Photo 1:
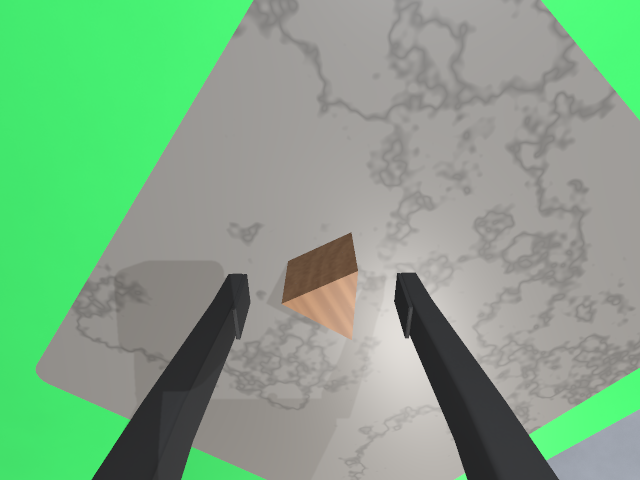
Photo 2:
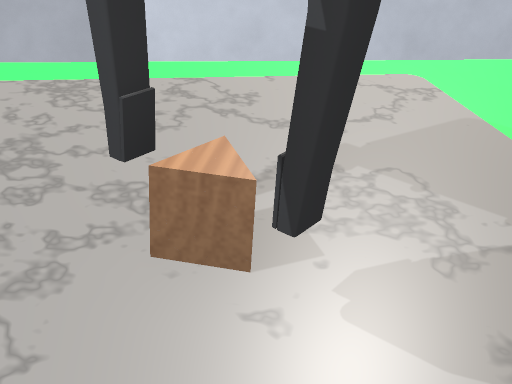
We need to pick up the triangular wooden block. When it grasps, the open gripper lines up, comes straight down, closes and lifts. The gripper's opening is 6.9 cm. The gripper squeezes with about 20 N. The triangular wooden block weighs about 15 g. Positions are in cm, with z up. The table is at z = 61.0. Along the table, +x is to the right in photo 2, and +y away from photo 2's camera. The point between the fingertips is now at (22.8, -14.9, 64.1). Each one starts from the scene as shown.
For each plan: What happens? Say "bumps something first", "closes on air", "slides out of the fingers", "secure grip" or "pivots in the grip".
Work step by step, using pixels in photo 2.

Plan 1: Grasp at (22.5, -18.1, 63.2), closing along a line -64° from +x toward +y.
Open fingertips: (156, 204) and (232, 317)
Their height above the table: 2.2 cm
Way in: a finger hits the triangular wooden block at (176, 162).
Answer: bumps something first

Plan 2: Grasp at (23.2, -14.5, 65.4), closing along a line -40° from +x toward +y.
Open fingertips: (153, 119) and (297, 178)
Their height above the table: 4.4 cm
Way in: clear.
Between the pads: nothing. They close 0.6 cm short of it.
Answer: closes on air

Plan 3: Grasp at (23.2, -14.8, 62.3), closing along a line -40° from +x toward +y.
Open fingertips: (153, 195) and (289, 263)
Their height above the table: 1.3 cm
Way in: clear.
The fingers overlap it by 2.5 cm from their tips.
Width at the pads: 3.3 cm
Once gripped, the pads press on it head-on.
Weight: about 15 g
Center of mass: (208, 205), 0.5 cm horizontally from the middle of where it's gripped
The pads can hold that.
Answer: secure grip

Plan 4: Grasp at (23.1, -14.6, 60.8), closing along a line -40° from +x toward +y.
Open fingertips: (152, 224) and (282, 295)
Their height above the table: -0.2 cm
Way in: a finger hits the table at (135, 226).
Answer: bumps something first
